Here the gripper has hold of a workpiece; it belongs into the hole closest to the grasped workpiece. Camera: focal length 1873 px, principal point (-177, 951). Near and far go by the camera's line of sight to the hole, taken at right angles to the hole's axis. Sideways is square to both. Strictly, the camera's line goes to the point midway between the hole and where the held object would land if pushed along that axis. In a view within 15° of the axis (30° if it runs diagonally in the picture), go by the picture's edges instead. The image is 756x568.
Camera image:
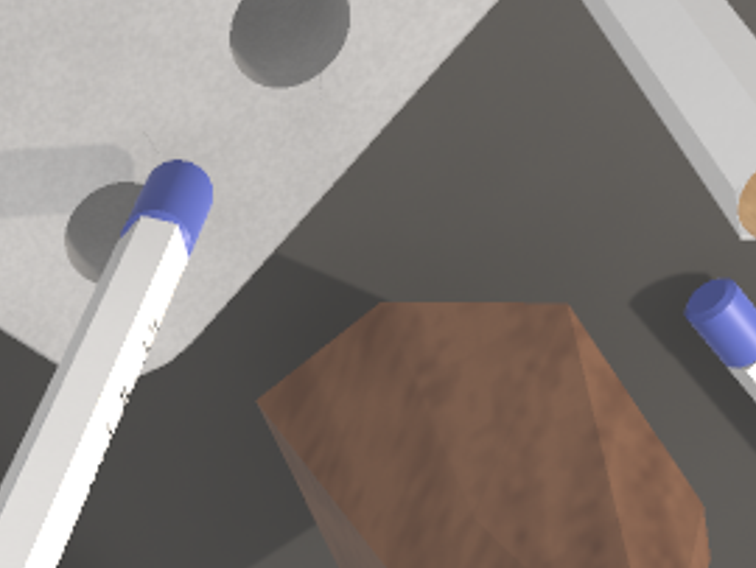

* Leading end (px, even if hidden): (180, 189)
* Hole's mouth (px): (119, 234)
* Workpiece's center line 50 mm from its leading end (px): (74, 422)
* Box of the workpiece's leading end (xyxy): [154, 164, 206, 215]
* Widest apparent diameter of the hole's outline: 114 px
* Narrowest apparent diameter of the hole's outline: 99 px
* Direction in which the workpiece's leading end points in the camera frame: [0.33, -0.73, 0.60]
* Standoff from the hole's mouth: 4.1 mm
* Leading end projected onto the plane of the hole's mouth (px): (175, 173)

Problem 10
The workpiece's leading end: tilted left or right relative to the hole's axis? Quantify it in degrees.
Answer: Right, 19°

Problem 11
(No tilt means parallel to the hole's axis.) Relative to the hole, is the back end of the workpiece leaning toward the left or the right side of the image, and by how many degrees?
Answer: Toward the left side, 19 degrees

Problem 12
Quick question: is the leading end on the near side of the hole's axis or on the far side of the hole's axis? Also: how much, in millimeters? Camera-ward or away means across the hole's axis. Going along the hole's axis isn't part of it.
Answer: Near side, 5.3 mm

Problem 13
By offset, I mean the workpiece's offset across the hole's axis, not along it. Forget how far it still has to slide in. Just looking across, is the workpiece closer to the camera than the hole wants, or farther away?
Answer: closer

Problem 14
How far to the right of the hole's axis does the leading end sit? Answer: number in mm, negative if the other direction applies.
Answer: 8.2

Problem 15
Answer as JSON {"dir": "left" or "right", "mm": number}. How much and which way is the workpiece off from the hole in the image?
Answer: {"dir": "right", "mm": 8.2}
